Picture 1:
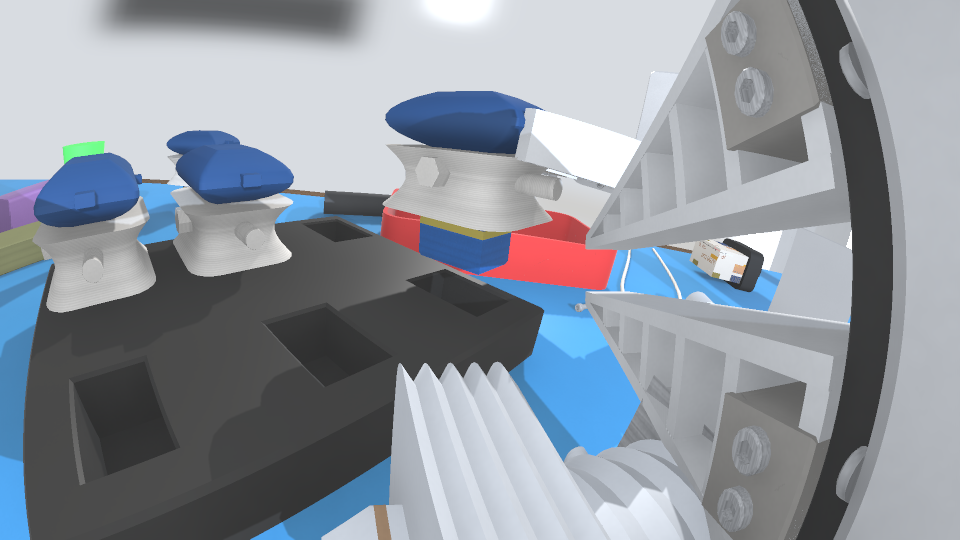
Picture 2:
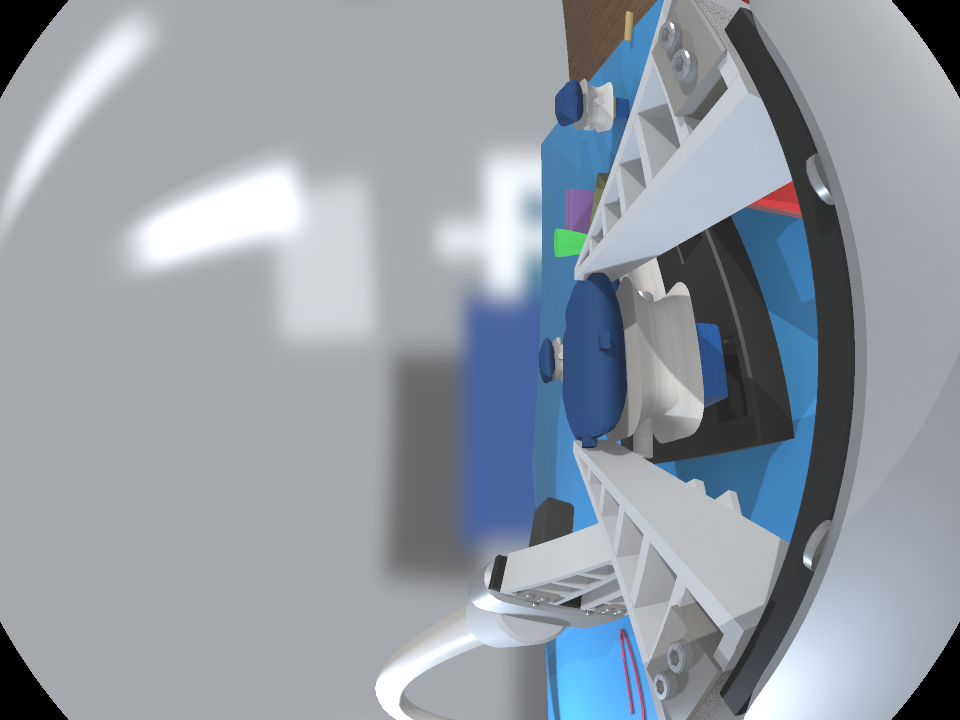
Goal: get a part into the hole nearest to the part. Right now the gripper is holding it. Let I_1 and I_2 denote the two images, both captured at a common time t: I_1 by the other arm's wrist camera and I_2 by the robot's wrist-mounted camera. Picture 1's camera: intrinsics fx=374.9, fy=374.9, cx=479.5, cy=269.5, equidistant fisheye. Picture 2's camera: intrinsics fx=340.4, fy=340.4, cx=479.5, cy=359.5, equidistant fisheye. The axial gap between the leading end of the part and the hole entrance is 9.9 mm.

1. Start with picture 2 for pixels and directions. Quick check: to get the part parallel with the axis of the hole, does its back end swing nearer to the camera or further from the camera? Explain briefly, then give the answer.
If it were straight, the part would be seen about 54° from end-on
It's seen about 58° from end-on
Its back end leans 58 - 54 = 4° further from the camera, so its leading end points nearer to the camera
Answer: nearer
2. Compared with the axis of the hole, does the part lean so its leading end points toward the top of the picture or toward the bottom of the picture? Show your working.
Leading end at (713, 367)
50 mm back along its center line: (600, 362)
If it were straight, that would be at (602, 369)
The difference has a component of 7.8 px toward the top of the picture
At about 2.7 px/mm, that's 7.8 / 2.7 = 2.9 mm
Its back end leans asin(2.9 / 50) = 3° that way, so its leading end points toward the bottom of the picture
Answer: down
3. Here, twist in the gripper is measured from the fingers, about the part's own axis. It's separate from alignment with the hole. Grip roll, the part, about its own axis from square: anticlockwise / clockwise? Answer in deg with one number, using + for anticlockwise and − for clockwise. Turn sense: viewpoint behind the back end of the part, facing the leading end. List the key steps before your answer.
Across its leading end, its midline runs from (708, 335) to (716, 401)
Square in the fingers, that would run from (713, 333) to (710, 402)
So it's rolled about 19° anticlockwise
Answer: 19
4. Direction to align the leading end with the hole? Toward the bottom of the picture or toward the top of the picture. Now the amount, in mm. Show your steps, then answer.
Leading end at (713, 367), hole at (725, 382)
Gap along the axis ≈ 9.9 mm
Pushed straight in, it lands at (730, 367)
Its miss has a component of 14.6 px toward the top of the picture
Scale that way ≈ 2.37 px/mm
Offset = 14.6 / 2.37 = 6.2 mm
Answer: 6.2 mm down
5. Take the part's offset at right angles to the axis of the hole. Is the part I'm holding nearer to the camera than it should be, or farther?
It's nearer than it should be.
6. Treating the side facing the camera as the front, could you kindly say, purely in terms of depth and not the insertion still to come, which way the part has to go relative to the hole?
Toward the back
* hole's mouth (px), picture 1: (459, 289)
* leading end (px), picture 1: (462, 259)
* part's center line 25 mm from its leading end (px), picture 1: (468, 196)
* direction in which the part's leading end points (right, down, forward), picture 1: [-0.09, 0.94, 0.34]
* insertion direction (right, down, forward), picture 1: [-0.18, 0.92, 0.34]
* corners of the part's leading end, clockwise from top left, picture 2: (699, 343), (718, 326), (728, 396), (705, 406)
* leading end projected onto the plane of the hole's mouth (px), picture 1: (458, 282)
